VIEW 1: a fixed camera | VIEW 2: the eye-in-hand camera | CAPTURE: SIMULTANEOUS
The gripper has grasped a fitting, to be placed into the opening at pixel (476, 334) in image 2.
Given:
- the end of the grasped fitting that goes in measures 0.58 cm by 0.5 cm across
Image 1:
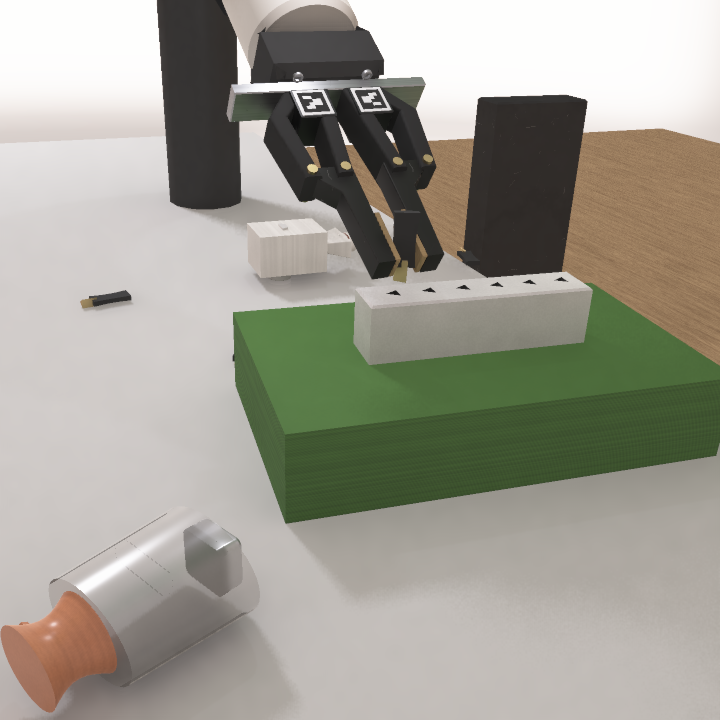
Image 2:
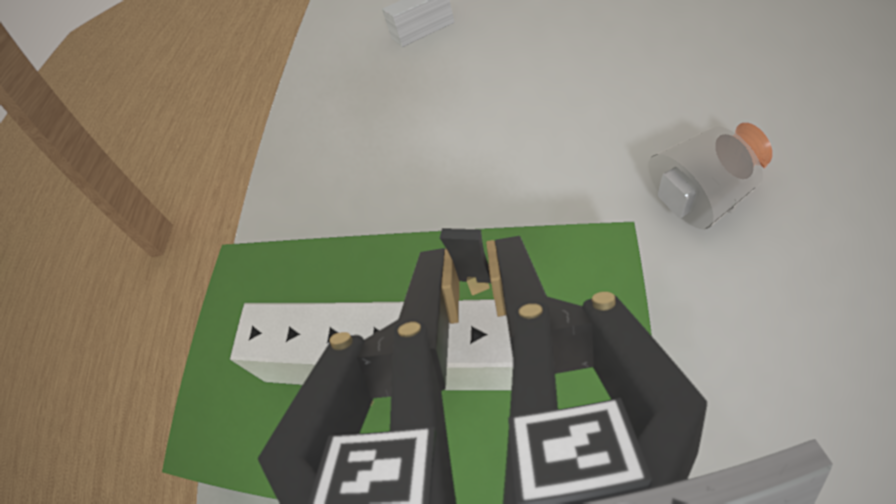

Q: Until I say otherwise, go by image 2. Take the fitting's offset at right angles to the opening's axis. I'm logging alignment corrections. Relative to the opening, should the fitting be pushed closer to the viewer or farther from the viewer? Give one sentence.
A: It should be pushed closer to the viewer.
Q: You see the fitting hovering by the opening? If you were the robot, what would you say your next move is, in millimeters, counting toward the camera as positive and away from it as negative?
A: +10 mm
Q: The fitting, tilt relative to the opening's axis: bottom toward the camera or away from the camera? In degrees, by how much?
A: toward, 1°
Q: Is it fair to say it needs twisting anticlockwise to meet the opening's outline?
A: Yes
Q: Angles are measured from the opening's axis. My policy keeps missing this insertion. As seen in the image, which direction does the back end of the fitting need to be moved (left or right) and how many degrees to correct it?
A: Right, 2 degrees
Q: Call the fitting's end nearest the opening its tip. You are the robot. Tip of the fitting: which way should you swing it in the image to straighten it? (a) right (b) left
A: b
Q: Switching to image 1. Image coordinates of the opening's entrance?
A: (394, 293)
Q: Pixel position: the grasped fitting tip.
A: (400, 280)
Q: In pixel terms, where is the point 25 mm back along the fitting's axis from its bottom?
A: (406, 222)
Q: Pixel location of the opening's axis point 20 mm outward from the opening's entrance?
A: (396, 249)
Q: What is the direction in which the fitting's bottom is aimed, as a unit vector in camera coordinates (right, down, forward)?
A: [-0.07, 0.90, 0.43]
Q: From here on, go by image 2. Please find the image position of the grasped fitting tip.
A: (479, 287)
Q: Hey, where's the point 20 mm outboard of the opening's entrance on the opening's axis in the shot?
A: (466, 307)
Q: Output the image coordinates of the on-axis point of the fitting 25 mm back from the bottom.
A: (463, 243)
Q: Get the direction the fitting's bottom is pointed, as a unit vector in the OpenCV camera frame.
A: [0.21, 0.53, 0.83]
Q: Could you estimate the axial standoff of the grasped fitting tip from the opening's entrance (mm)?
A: 10 mm
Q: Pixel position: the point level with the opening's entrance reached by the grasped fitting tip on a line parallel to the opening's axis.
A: (483, 302)
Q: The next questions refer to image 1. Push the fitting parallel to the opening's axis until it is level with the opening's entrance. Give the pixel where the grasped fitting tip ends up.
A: (399, 303)
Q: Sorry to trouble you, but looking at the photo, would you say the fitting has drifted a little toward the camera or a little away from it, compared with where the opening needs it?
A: toward
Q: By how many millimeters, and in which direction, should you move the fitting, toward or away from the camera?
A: 11 mm away from the camera
